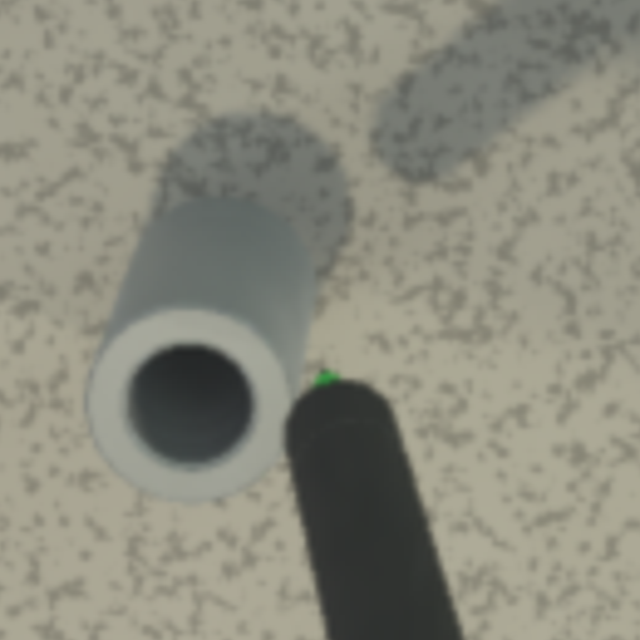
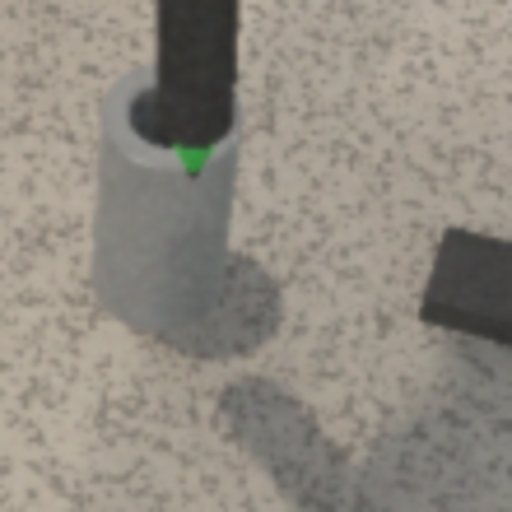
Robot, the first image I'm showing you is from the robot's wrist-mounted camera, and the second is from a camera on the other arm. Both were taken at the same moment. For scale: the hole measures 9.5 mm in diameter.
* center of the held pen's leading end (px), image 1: (324, 373)
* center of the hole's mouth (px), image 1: (189, 405)
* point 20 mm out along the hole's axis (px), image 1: (164, 498)
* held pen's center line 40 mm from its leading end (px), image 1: (382, 592)
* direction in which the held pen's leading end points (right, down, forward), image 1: [-0.14, -0.28, 0.95]
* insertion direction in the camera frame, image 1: [0.00, -0.24, 0.97]
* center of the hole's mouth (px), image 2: (172, 113)
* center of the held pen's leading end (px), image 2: (193, 176)
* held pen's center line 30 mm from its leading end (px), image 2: (197, 22)
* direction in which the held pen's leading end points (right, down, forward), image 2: [0.11, 0.44, 0.89]
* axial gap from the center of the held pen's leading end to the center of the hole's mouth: 2.1 mm
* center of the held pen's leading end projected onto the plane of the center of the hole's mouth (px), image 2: (192, 188)
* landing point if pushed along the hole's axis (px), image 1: (326, 364)

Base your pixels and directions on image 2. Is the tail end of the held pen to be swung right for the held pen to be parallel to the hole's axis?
yes

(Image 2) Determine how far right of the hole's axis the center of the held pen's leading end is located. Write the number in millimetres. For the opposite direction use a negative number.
3.0

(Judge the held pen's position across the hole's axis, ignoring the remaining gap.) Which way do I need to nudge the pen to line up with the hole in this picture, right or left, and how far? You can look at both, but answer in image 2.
Left, 3.0 mm

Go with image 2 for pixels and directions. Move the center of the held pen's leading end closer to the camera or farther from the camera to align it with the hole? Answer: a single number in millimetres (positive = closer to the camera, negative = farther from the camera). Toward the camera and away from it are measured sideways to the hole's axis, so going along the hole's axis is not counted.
-10.4

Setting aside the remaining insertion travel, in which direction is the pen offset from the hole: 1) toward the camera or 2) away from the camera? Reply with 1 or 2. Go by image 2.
1

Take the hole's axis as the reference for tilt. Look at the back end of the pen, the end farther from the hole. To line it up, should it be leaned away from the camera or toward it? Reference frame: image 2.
Away

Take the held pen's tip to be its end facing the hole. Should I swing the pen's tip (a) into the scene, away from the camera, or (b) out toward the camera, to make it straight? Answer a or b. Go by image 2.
b
